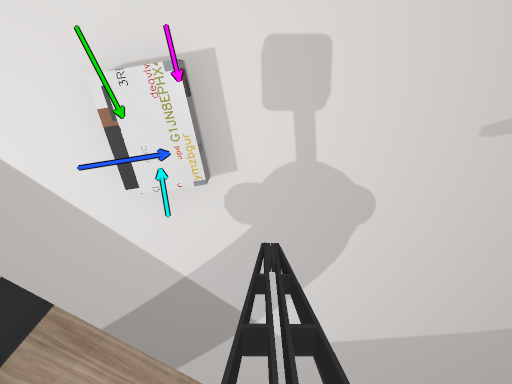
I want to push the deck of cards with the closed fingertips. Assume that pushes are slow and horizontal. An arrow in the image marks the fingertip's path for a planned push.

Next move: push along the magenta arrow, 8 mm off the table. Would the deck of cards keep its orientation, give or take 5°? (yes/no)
no
